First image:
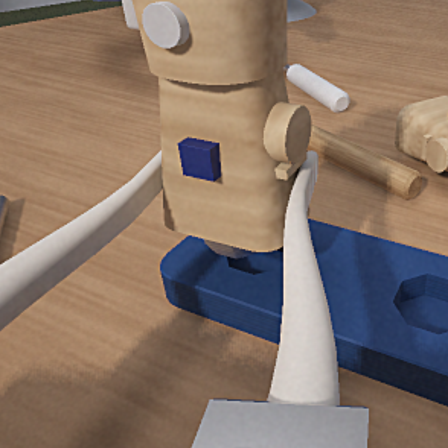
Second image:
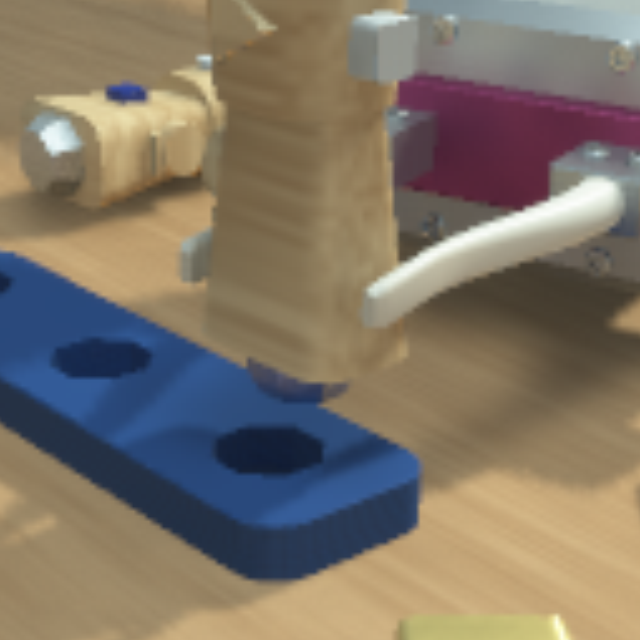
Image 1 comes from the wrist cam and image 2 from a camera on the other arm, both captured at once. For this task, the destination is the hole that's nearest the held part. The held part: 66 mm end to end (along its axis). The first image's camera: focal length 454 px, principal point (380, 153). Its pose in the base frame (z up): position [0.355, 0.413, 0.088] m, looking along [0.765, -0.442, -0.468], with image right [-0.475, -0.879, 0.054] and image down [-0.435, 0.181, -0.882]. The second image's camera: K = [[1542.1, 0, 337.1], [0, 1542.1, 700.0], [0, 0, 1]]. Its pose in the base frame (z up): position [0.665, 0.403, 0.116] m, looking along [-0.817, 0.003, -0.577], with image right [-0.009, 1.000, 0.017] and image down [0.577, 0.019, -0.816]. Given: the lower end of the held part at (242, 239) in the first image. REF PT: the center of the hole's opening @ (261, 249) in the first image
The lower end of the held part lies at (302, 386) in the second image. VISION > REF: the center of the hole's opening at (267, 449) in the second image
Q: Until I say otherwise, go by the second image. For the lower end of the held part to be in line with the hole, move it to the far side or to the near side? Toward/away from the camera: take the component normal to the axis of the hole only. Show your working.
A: The second image: bottom at (302, 386), hole at (267, 449)
The first image: bottom at (242, 239), hole at (261, 249)
Let g be the gap along the axis, d the offset away from the second image's camera, and s the offset to the right in the second image
s ≈ 5.4 mm
In the second image it looks 9.6 mm out along the axis: 0.9 g + 0.44 d - 0.01 s = 9.6
In the first image it looks 2.9 mm out along the axis: 0.77 g - 0.61 d - 0.16 s = 2.9
Solving: g = 8.5 mm, d = 4.6 mm
Answer: near side

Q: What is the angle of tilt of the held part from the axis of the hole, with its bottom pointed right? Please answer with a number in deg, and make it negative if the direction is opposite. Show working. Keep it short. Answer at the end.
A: Bottom at (302, 386)
50 mm back along its center line: (305, 40)
If it were straight, that would be at (304, 40)
The difference has a component of 1.3 px right
At about 7.41 px/mm, that's 1.3 / 7.41 = 0.2 mm
Its upper end leans asin(0.2 / 50) = 0° that way
Answer: 0
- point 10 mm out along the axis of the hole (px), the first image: (258, 218)
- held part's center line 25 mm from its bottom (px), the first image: (231, 145)
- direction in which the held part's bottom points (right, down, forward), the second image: [-0.02, 0.81, 0.58]
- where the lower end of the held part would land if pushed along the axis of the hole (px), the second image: (302, 436)
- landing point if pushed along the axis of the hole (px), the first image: (245, 266)
